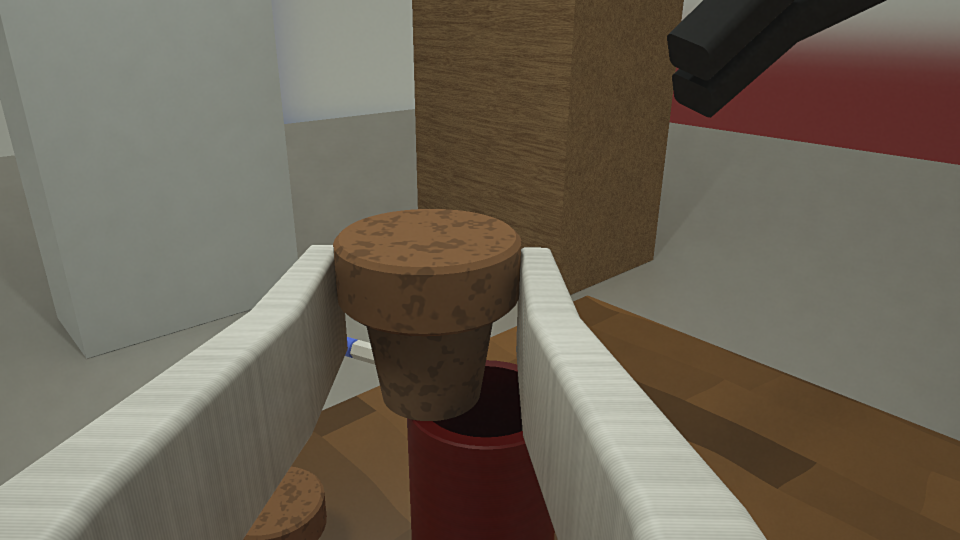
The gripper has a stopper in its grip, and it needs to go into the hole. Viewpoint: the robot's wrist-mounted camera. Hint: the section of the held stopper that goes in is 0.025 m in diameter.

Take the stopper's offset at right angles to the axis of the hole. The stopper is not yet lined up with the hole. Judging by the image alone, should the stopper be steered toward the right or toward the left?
Toward the right
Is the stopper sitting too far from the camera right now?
Yes
